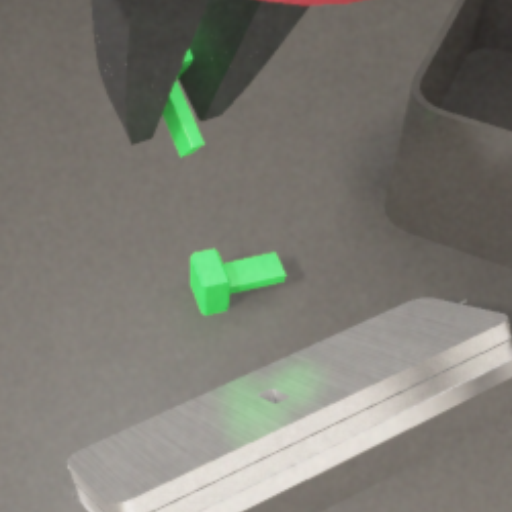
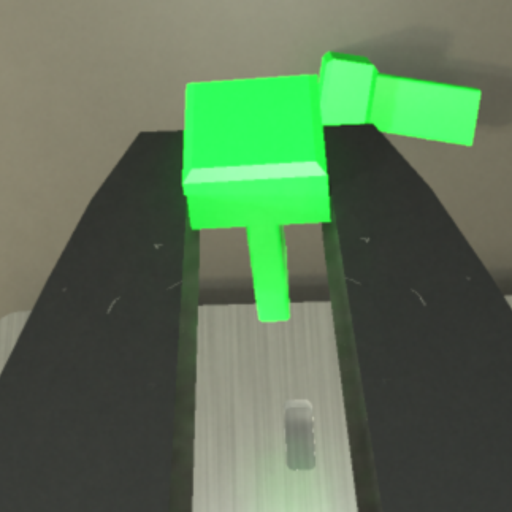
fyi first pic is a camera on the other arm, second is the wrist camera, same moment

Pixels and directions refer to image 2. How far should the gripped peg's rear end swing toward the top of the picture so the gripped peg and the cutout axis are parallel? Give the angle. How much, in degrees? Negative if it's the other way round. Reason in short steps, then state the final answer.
Leading end at (273, 283)
20 mm back along its center line: (258, 173)
If it were straight, that would be at (265, 215)
The difference has a component of 44.4 px toward the top of the picture
At about 8.57 px/mm, that's 44.4 / 8.57 = 5.2 mm
Its rear end leans asin(5.2 / 20) = 15° that way, so its leading end points toward the bottom of the picture
Answer: -15
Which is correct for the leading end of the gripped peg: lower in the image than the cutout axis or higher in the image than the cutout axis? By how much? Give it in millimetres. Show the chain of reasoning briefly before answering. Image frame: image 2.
Leading end at (273, 283), cutout at (299, 434)
Gap along the axis ≈ 71.1 mm
Pushed straight in, it lands at (288, 431)
Its miss has a component of 3.1 px toward the top of the picture
Scale that way ≈ 6.04 px/mm
Offset = 3.1 / 6.04 = 0.5 mm
Answer: higher, 0.5 mm
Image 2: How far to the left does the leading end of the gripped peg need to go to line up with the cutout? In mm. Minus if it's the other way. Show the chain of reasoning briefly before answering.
Leading end at (273, 283), cutout at (299, 434)
Gap along the axis ≈ 71.1 mm
Pushed straight in, it lands at (288, 431)
Its miss has a component of 10.6 px to the left
Scale that way ≈ 5.77 px/mm
Offset = 10.6 / 5.77 = 1.8 mm
Answer: -1.8
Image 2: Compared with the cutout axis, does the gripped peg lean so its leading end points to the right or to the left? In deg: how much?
right, 1°
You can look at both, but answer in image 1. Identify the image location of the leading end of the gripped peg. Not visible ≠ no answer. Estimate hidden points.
(192, 150)
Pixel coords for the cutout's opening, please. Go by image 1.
(273, 395)
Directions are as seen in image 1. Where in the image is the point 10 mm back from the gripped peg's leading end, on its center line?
(176, 114)
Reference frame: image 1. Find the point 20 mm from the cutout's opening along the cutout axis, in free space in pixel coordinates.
(253, 330)
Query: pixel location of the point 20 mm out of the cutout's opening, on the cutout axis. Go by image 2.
(297, 403)
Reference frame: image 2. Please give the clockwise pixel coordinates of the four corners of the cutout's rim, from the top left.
(282, 400), (311, 399), (316, 470), (286, 470)
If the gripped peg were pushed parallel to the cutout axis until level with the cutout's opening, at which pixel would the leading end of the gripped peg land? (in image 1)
(267, 398)
